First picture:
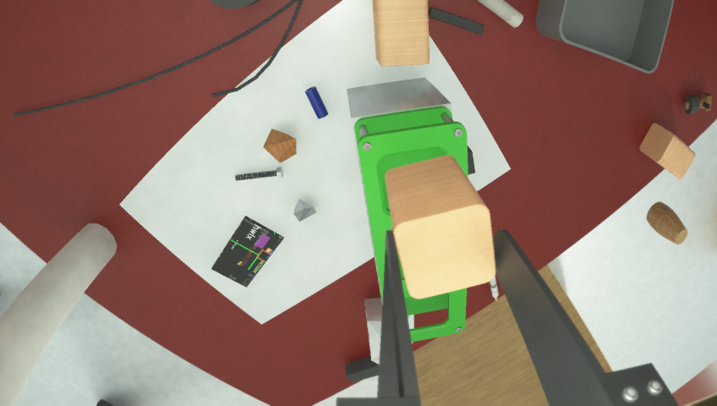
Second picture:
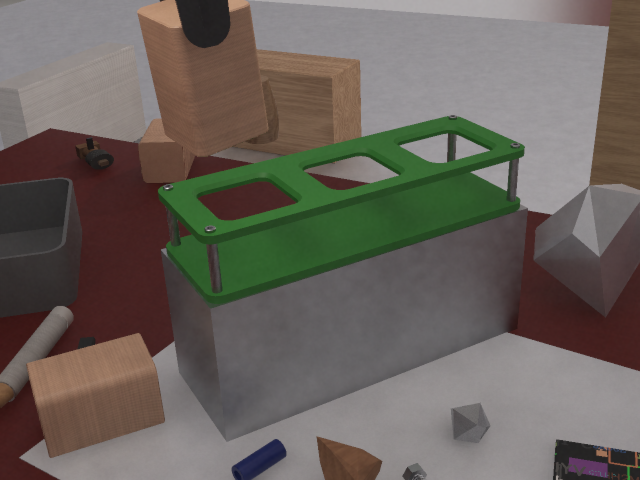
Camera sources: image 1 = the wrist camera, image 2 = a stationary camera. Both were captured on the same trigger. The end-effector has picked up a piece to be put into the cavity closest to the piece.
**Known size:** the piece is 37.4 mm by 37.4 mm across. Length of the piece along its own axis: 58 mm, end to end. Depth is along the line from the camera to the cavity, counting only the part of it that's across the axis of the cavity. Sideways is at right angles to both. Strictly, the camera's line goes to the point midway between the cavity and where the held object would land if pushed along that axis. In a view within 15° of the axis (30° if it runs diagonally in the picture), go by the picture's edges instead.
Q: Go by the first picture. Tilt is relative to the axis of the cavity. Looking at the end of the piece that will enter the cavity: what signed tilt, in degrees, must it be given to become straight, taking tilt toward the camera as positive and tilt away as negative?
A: 6°

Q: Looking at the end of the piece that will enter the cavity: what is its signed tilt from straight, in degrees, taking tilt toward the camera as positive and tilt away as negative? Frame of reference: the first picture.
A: -6°

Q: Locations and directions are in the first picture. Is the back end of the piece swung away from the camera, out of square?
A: No

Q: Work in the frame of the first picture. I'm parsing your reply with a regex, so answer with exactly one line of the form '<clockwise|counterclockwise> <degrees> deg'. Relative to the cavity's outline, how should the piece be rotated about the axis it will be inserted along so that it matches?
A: clockwise 6 deg

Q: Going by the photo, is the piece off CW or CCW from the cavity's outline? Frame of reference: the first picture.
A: It's off 6° CCW.

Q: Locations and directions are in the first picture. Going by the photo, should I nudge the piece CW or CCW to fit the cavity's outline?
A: Nudge it 6° CW.

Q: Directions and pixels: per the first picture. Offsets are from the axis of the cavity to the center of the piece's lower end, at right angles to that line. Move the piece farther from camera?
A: Yes

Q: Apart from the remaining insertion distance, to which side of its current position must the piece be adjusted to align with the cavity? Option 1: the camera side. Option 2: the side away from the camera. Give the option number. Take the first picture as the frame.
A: 2

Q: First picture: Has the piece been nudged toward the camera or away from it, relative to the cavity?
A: Toward it

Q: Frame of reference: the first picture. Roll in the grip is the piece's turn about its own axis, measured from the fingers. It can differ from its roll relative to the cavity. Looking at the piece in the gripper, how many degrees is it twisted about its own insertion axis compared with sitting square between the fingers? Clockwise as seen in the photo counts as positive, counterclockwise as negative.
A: -15°

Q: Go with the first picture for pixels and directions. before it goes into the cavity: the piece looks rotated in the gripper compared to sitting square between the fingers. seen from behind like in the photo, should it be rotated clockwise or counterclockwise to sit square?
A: clockwise

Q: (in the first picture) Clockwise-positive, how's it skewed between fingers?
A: -15°
